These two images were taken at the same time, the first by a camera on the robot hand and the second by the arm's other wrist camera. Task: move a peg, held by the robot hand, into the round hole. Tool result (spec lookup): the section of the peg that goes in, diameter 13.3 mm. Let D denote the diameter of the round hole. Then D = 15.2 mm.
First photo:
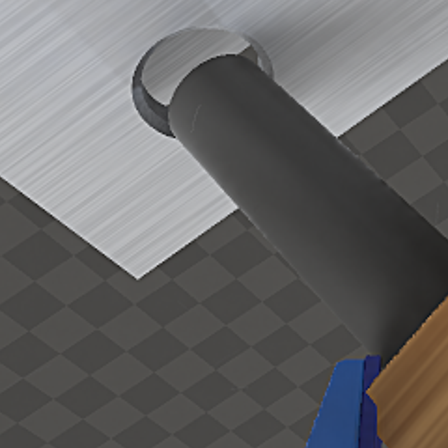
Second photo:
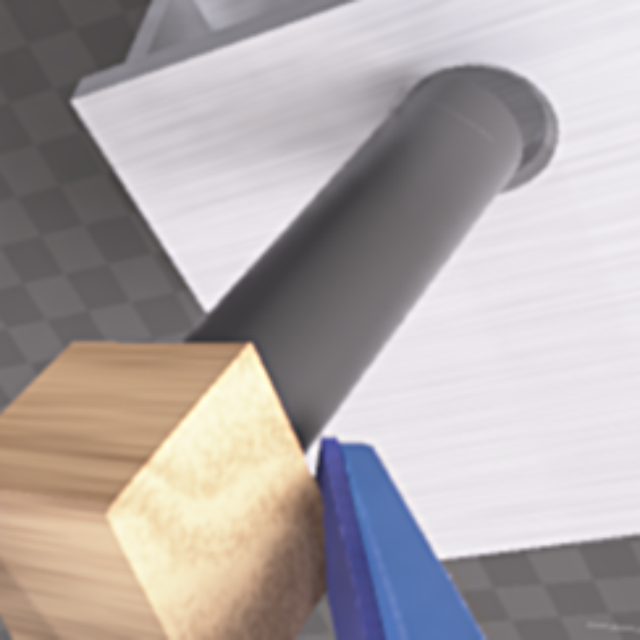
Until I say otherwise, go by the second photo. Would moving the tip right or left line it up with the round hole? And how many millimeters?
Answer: Right, 1 mm

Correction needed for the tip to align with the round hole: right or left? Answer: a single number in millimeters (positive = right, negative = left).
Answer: 1

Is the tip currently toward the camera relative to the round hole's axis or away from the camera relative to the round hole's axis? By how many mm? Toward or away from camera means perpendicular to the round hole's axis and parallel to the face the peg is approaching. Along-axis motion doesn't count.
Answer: Toward, 1 mm

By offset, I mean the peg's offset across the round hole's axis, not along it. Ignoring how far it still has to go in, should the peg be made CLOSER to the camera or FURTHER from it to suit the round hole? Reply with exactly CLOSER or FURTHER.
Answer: FURTHER

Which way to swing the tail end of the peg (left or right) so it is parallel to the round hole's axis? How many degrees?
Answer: Right, 20.6°

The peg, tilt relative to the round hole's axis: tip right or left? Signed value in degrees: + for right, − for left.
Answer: 20.6

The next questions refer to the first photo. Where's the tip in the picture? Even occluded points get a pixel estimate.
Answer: (217, 102)

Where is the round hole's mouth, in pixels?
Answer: (203, 84)

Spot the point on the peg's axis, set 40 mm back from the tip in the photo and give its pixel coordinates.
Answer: (403, 289)

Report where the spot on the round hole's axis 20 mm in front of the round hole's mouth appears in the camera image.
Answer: (223, 185)

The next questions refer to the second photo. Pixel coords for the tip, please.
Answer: (459, 133)

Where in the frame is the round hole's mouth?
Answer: (471, 130)

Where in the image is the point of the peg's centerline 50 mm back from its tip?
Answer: (210, 436)

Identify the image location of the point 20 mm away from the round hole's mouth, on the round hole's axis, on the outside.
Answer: (465, 253)

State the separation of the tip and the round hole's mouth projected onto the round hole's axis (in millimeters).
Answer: 2 mm

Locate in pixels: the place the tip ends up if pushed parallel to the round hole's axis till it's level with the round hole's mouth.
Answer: (460, 119)

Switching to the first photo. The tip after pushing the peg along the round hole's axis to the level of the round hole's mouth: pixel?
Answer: (215, 90)
